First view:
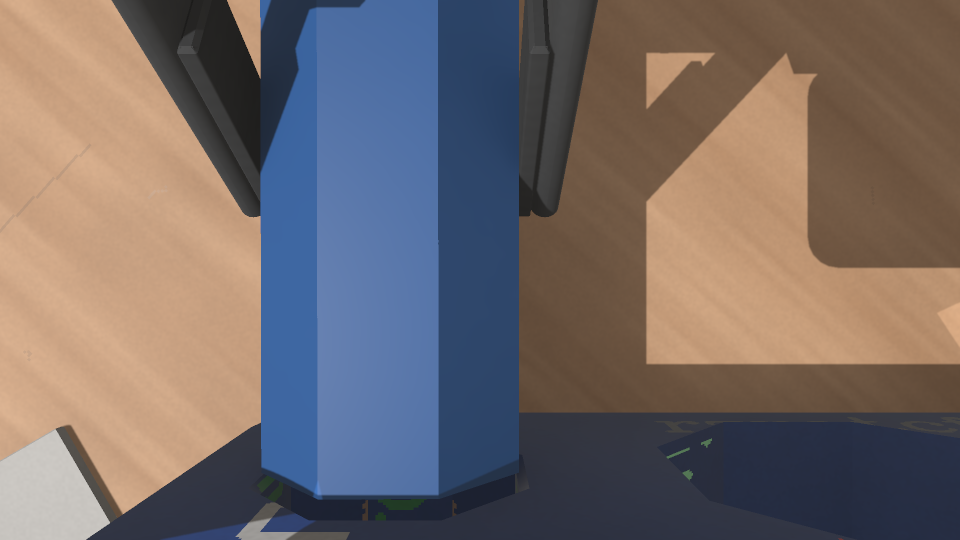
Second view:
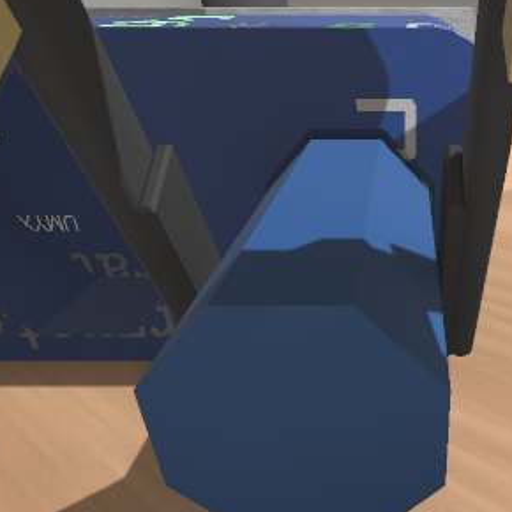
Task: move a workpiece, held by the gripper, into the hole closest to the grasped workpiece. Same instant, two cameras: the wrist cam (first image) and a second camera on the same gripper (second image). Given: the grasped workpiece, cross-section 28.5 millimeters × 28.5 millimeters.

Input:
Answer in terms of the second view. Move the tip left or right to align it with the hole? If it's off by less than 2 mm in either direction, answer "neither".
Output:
neither
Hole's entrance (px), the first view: x=396, y=470
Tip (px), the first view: x=397, y=457
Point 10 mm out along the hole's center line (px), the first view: x=396, y=386
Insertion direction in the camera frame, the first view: [0.00, 1.00, 0.01]
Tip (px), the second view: x=350, y=222
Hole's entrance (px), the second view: x=351, y=218
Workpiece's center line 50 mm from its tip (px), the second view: x=317, y=365
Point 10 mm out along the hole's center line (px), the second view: x=347, y=237
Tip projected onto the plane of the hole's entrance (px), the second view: x=351, y=219
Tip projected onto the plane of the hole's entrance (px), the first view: x=397, y=469
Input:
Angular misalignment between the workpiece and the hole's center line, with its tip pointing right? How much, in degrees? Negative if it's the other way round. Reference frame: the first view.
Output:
0
